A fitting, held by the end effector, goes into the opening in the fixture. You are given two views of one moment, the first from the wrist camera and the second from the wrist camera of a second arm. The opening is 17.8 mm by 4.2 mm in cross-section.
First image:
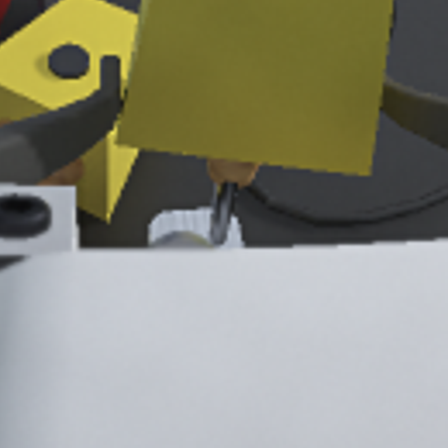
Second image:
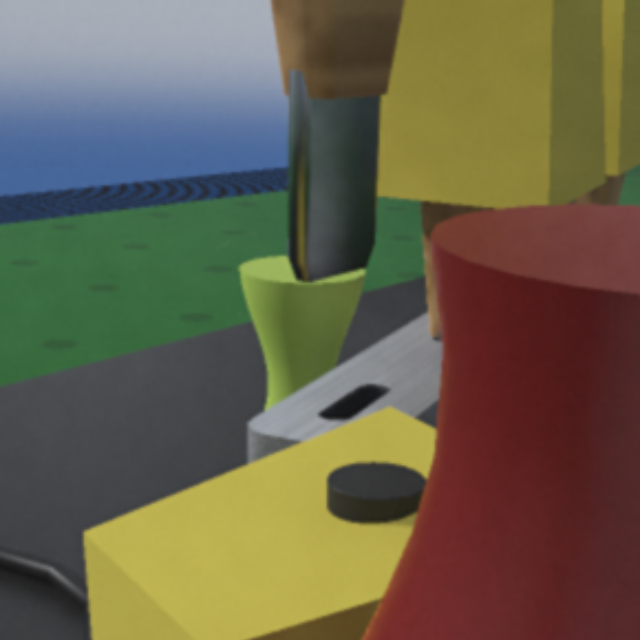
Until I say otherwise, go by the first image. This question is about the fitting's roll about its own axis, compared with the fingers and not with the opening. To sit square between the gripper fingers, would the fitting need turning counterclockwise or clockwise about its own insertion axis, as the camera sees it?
Counterclockwise

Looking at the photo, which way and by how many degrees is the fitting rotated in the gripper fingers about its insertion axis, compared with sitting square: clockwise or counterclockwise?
clockwise, 9°

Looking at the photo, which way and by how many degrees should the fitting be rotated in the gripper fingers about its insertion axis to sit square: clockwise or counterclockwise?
counterclockwise, 9°

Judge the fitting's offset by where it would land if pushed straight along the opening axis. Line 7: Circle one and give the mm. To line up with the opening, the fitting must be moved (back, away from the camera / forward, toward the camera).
Forward, toward the camera, 5.9 mm

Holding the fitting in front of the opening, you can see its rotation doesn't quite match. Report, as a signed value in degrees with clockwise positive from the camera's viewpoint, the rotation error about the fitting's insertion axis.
+13 degrees

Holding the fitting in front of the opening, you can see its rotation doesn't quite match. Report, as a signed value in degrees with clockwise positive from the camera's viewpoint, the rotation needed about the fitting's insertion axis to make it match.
-13 degrees
